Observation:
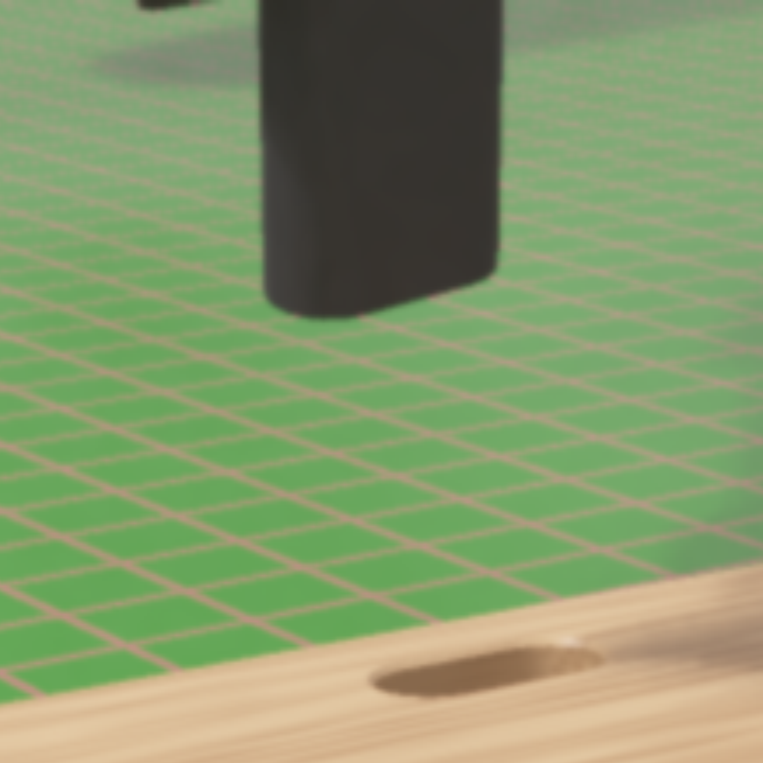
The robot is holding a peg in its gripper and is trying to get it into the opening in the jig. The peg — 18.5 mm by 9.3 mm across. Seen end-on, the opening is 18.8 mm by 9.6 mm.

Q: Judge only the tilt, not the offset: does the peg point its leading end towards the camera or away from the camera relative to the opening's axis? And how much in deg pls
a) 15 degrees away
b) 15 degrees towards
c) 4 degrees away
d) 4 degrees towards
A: a

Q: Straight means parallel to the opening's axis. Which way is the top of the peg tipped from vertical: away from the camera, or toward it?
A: toward

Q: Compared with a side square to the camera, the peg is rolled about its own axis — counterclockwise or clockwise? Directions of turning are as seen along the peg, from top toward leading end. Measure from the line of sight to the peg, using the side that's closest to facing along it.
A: Counterclockwise

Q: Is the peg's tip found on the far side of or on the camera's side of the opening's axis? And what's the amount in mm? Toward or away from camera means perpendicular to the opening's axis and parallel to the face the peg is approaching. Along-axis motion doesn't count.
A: 1.3 mm to the camera's side

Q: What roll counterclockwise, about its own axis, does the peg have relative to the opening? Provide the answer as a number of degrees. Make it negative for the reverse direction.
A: 5

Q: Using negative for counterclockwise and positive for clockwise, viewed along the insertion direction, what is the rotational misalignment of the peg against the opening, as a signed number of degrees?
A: -5°

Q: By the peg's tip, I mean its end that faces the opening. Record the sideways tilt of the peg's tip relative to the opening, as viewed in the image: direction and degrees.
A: Left, 3°

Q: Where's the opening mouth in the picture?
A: x=490, y=666

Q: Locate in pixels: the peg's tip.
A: x=382, y=276

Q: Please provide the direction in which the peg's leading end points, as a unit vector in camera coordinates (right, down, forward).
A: [-0.05, 0.80, 0.60]

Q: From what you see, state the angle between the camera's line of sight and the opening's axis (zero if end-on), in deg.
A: 73

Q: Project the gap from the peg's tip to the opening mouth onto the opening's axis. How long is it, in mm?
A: 30.1 mm

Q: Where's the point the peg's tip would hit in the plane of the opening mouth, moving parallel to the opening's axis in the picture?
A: x=402, y=675

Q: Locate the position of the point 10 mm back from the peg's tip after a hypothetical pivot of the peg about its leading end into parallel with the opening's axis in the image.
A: x=374, y=136

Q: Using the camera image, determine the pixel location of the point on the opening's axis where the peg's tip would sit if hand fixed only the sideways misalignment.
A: x=473, y=269
